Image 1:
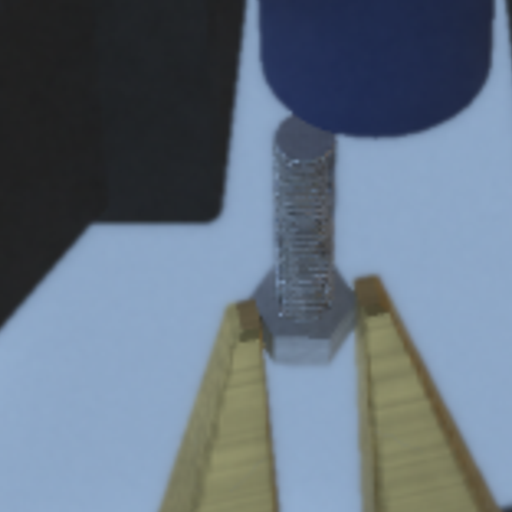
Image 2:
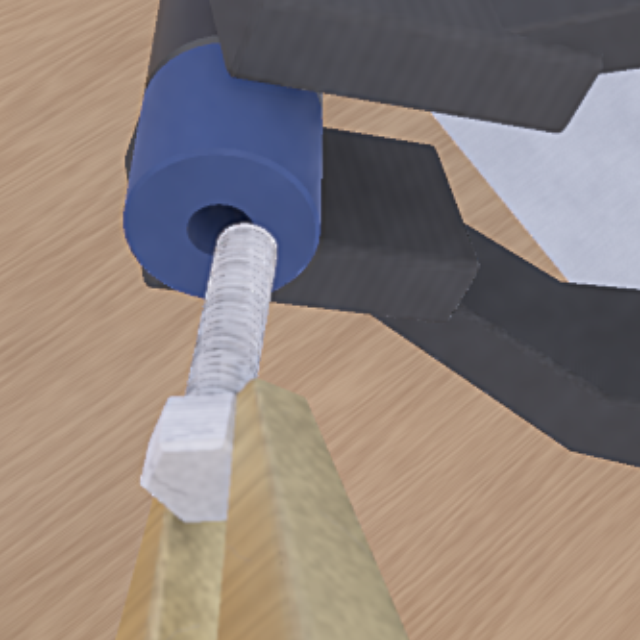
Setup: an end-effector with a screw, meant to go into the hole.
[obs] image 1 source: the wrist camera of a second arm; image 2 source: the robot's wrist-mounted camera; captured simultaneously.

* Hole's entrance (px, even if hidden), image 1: (376, 55)
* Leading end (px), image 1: (305, 136)
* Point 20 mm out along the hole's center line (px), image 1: (376, 231)
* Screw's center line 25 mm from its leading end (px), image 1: (303, 318)
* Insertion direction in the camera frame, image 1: [0.00, -0.79, -0.61]
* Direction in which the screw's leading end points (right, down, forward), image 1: [0.03, -0.74, -0.67]
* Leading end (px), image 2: (247, 247)
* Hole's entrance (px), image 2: (220, 230)
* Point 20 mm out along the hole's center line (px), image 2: (204, 397)
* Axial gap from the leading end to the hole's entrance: 7.7 mm
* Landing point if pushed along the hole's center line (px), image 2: (251, 188)
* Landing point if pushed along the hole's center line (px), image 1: (302, 65)
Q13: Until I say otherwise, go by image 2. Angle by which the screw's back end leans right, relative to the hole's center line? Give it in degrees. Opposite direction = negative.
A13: -4
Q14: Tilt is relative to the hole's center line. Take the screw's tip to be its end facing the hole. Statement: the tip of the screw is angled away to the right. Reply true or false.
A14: true
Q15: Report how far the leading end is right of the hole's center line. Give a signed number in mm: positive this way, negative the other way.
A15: 2.3
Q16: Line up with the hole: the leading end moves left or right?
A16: Left
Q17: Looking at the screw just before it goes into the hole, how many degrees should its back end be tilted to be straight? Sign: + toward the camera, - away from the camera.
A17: -3°
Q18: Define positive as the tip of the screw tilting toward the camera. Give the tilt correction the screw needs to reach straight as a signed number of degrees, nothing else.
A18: 3
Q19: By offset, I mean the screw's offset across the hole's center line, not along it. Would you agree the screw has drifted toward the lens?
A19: Yes
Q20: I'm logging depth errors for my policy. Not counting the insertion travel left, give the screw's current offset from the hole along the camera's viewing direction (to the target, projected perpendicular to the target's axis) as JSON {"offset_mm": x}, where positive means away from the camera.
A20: {"offset_mm": -5.0}
